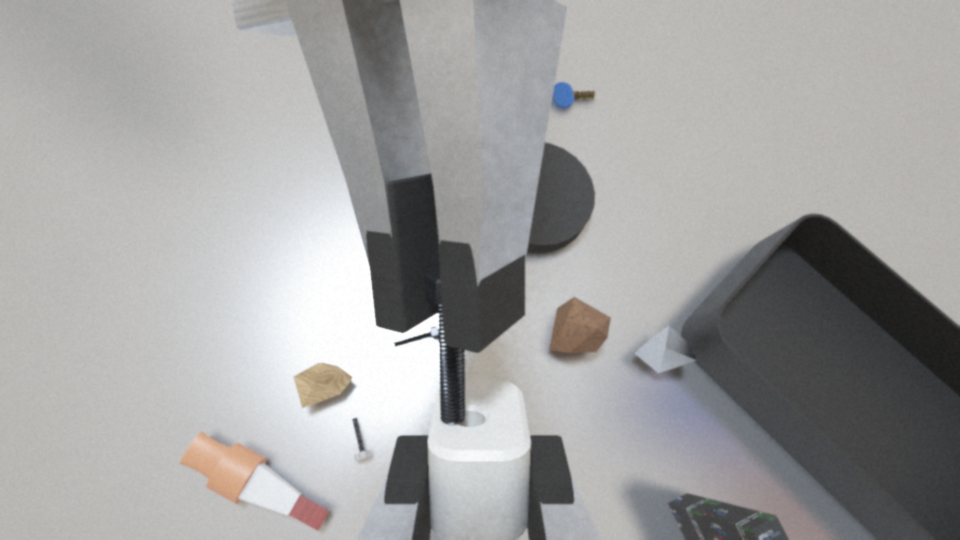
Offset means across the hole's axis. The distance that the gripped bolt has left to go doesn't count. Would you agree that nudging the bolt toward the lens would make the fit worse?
Yes
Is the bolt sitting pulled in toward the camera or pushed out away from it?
Pulled in toward the camera, 1.4 mm.
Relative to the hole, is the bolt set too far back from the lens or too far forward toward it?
Too far forward toward the lens, 1.4 mm.
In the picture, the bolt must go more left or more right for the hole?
More right
